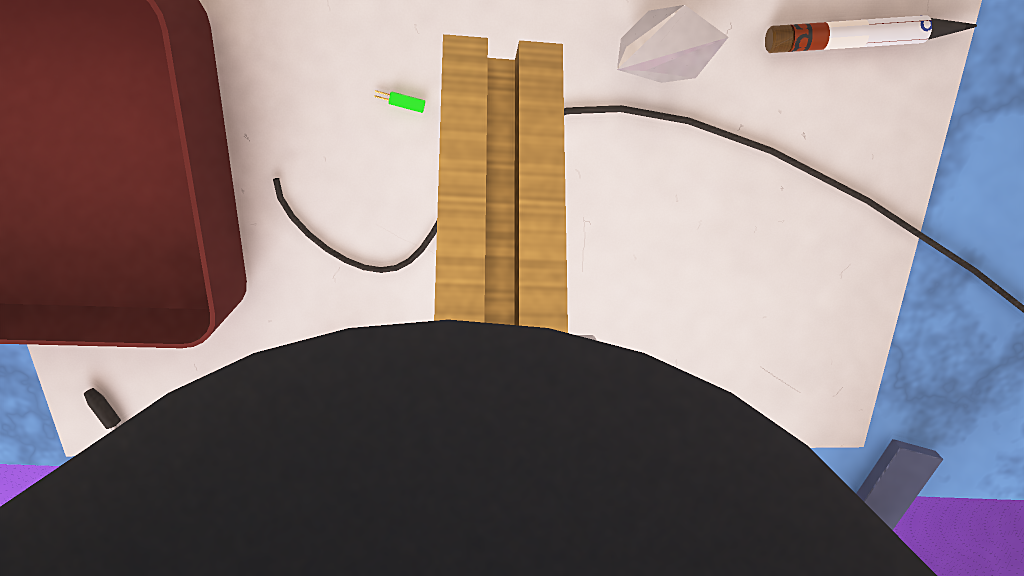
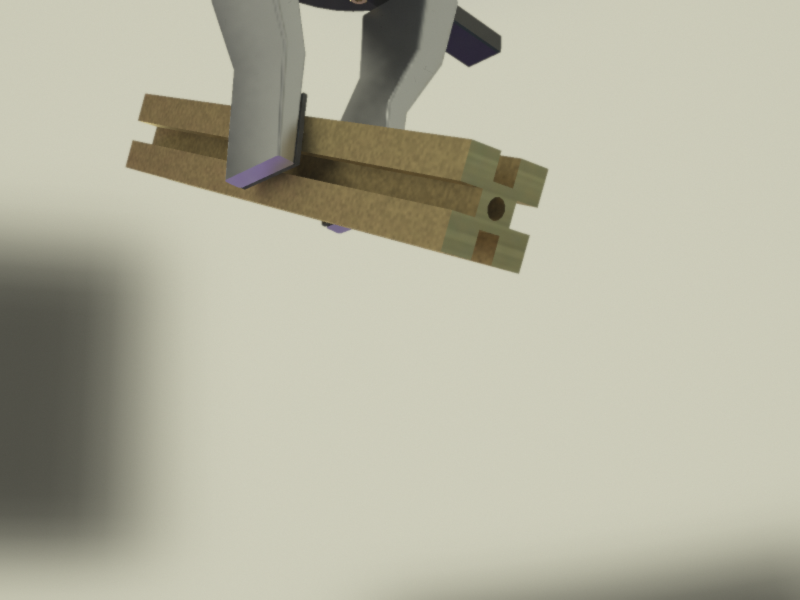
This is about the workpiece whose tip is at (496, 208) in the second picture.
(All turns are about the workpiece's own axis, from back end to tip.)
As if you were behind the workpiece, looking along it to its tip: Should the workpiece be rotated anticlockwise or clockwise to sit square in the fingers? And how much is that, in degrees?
anticlockwise, 7°

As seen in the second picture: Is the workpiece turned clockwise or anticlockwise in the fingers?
anticlockwise

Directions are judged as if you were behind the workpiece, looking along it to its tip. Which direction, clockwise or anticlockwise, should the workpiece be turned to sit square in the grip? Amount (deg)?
anticlockwise, 7°

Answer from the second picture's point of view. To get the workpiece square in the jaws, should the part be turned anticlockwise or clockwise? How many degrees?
clockwise, 7°
